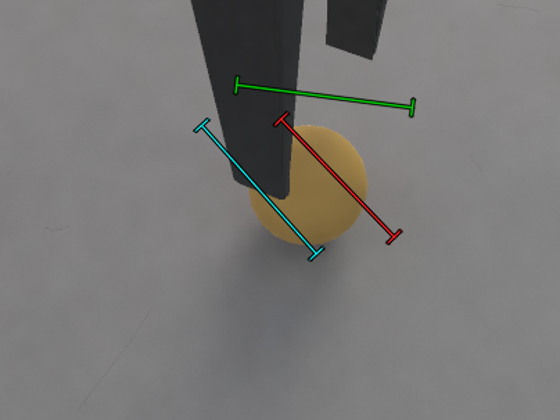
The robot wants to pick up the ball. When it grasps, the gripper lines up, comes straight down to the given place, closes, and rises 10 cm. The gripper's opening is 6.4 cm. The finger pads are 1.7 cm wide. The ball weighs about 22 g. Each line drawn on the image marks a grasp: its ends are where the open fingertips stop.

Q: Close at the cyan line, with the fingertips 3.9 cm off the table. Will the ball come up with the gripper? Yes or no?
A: No
